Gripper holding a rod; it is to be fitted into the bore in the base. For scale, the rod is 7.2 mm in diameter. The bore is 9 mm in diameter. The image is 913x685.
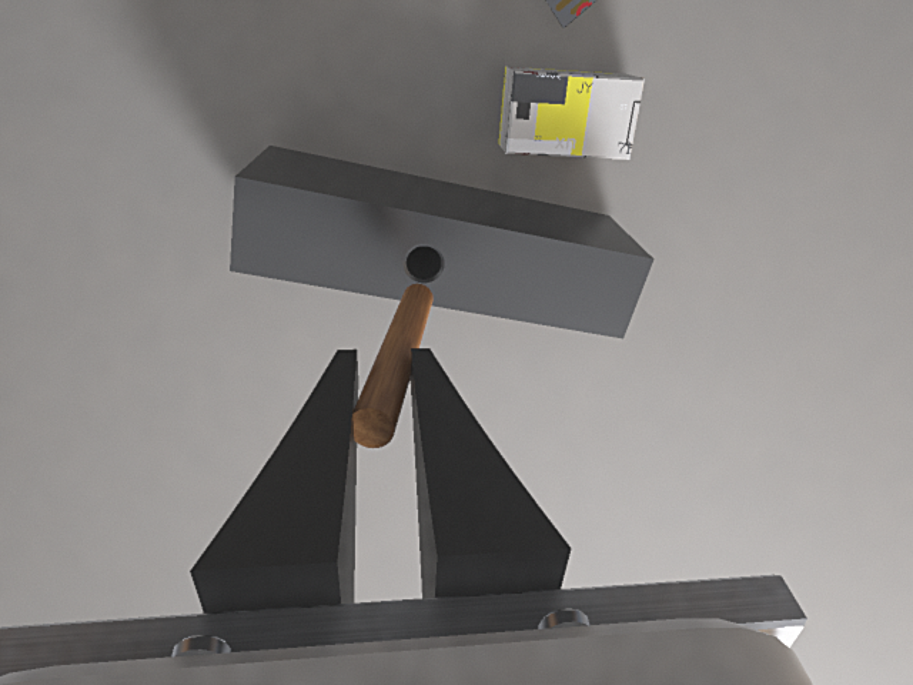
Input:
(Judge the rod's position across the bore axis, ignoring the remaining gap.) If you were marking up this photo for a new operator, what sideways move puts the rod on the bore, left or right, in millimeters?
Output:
Right, 1.9 mm
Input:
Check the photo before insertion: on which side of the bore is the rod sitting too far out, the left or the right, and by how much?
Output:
The left, 1.9 mm
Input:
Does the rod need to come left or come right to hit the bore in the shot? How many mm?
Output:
Right, 1.9 mm
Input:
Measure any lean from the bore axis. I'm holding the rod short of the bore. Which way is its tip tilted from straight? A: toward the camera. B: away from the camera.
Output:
B
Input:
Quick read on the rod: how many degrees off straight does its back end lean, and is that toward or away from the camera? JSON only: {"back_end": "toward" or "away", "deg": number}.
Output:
{"back_end": "toward", "deg": 4}
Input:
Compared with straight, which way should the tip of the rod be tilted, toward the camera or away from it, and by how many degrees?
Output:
Toward the camera, 4°
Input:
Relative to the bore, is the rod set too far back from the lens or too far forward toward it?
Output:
Too far back from the lens, 4.7 mm.
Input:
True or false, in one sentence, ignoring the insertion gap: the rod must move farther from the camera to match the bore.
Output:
False, it must not move farther from the camera.
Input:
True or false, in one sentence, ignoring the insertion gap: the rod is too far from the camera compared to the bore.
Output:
True, it is too far from the camera.
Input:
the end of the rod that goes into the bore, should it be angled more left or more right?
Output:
left
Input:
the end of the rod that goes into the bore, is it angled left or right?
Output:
right
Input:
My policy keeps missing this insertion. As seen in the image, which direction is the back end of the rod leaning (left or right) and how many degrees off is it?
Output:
Left, 8 degrees
